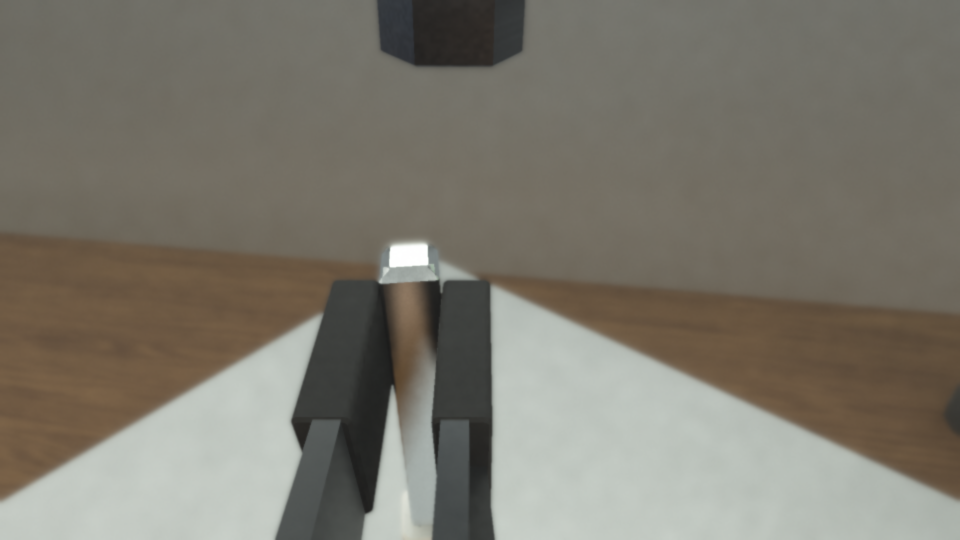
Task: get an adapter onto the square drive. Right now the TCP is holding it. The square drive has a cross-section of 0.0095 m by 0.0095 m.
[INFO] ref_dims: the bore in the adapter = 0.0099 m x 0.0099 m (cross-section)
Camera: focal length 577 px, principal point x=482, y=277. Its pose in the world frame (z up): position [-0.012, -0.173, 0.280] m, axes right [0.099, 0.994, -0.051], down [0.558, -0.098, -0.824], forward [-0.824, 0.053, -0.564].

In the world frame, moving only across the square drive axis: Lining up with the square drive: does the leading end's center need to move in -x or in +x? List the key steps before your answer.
Move right ≈ -8.2 mm, along [-0.01, 1.00, -0.04]
Move away from the camera ≈ -1.8 mm, along [-1.00, -0.01, -0.01]
x: -8.2 × -0.01 + -1.8 × -1.0 = 1.9 mm
Final answer: +x
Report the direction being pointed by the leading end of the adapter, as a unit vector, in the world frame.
[0.02, -0.07, -1.00]
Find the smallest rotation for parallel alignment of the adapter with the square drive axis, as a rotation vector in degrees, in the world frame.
[2, 0, 0]
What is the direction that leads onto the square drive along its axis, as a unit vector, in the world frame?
[0.01, -0.04, -1.00]
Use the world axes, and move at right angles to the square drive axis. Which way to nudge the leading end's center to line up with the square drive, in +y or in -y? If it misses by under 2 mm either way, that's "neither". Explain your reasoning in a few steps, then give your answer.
Move right ≈ -8.2 mm, along [-0.01, 1.00, -0.04]
Move away from the camera ≈ -1.8 mm, along [-1.00, -0.01, -0.01]
y: -8.2 × 1.0 + -1.8 × -0.01 = -8.2 mm
Final answer: -y
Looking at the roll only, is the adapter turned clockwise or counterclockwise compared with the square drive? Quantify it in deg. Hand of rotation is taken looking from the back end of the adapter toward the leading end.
Clockwise, 31 deg
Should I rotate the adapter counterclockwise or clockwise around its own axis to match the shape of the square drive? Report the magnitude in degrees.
Counterclockwise, 31 deg
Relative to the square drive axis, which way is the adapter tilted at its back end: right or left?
Right
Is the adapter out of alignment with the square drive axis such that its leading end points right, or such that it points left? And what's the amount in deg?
Left, 2 deg
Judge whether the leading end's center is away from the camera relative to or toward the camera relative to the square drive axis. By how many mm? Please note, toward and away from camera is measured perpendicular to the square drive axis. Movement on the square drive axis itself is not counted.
Away, 1.8 mm
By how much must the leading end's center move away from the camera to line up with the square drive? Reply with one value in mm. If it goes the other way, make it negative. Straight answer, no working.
-1.8
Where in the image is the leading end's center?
x=452, y=53
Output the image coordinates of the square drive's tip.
x=408, y=255
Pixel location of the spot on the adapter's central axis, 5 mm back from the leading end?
x=451, y=12
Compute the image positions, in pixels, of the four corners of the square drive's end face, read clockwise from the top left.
x=385, y=244, x=432, y=241, x=434, y=267, x=383, y=270
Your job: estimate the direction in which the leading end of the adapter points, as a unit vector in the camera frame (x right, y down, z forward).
[-0.02, 0.84, 0.55]
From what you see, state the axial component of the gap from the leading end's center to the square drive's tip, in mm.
30.1 mm
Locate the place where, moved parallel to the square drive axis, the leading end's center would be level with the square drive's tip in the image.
x=459, y=246
